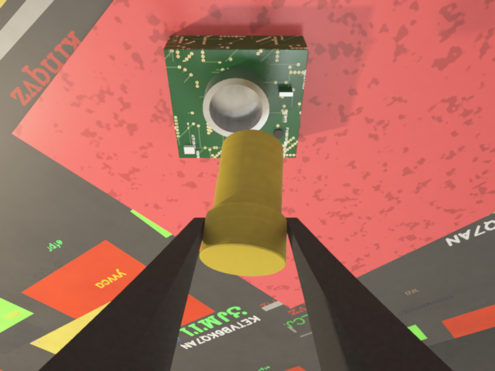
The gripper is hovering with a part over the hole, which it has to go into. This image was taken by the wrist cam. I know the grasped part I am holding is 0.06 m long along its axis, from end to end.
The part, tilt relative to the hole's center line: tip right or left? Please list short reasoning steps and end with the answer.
Tip at (252, 147)
50 mm back along its center line: (244, 238)
If it were straight, that would be at (255, 218)
The difference has a component of 11.0 px left
At about 2.43 px/mm, that's 11.0 / 2.43 = 4.5 mm
Its rear end leans asin(4.5 / 50) = 5° that way, so its tip points right
So: right
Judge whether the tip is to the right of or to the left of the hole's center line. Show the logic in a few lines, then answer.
Tip at (252, 147), hole at (236, 109)
Gap along the axis ≈ 35.5 mm
Pushed straight in, it lands at (251, 112)
Its miss has a component of 15.4 px right
Scale that way ≈ 1.73 px/mm
Offset = 15.4 / 1.73 = 8.9 mm
So: right
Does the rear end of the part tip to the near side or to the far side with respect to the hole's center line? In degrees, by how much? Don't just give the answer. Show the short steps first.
If it were straight, the part would be seen about 34° from end-on
It's seen about 52° from end-on
Its rear end leans 52 - 34 = 18° to the far side, so its tip points to the near side
So: far side, 18 deg
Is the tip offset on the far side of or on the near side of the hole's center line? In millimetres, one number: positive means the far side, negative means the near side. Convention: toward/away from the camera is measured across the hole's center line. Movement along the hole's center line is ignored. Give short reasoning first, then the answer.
Tip at (252, 147), hole at (236, 109)
Gap along the axis ≈ 35.5 mm
Pushed straight in, it lands at (251, 112)
Its miss has a component of 2.9 px to the far side
Scale that way ≈ 1.55 px/mm
Offset = 2.9 / 1.55 = 1.9 mm
So: 1.9
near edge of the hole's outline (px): (235, 84)
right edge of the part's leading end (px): (279, 148)
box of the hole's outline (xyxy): [209, 84, 262, 132]
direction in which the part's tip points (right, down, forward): [0.08, -0.84, 0.54]
